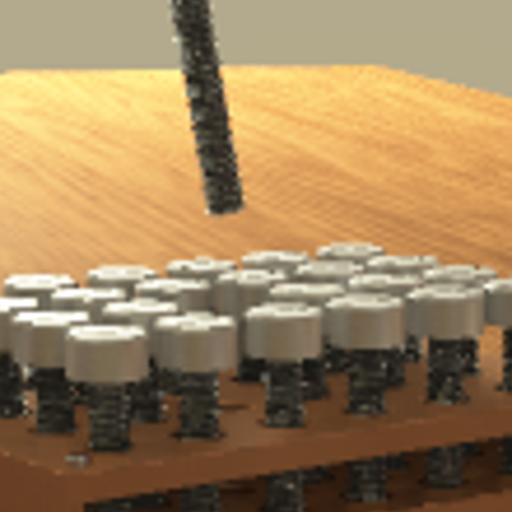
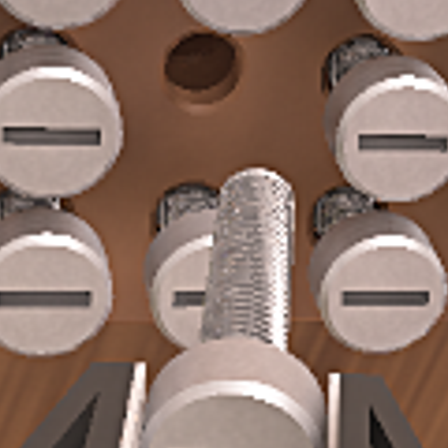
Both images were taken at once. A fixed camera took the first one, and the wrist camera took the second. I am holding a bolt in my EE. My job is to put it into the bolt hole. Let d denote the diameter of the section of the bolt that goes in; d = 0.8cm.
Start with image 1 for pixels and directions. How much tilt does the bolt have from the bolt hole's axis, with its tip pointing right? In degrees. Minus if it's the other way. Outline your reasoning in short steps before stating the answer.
Tip at [226, 210]
30 mm back along its center line: [198, 54]
If it were straight, that would be at [224, 49]
The difference has a component of 25.4 px left
At about 5.34 px/mm, that's 25.4 / 5.34 = 4.8 mm
Its back end leans asin(4.8 / 30) = 9° that way, so its tip points right
So: 9

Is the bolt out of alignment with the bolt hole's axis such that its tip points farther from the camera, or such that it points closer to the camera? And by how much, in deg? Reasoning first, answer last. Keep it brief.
If it were straight, the bolt would be seen about 83° from end-on
It's seen about 76° from end-on
Its back end leans 83 - 76 = 7° closer to the camera, so its tip points farther from the camera
So: 7° farther
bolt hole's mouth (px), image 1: [228, 405]
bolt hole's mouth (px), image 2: [203, 71]
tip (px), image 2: [256, 202]
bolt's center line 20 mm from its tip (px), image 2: [248, 289]
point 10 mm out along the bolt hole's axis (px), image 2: [216, 102]
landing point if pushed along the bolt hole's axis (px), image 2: [203, 72]
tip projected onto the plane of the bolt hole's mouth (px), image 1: [228, 405]
